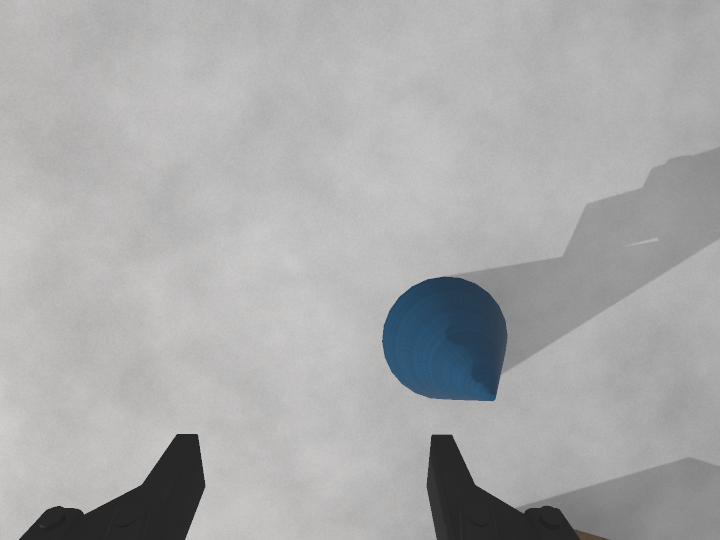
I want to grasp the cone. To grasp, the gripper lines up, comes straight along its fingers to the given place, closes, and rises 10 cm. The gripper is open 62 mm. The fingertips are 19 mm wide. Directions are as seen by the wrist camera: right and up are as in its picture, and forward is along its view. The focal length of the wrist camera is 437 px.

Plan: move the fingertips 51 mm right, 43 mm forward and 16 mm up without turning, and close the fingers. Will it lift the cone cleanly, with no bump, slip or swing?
Yes

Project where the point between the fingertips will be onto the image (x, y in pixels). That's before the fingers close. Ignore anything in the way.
[464, 367]

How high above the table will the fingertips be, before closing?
41 mm
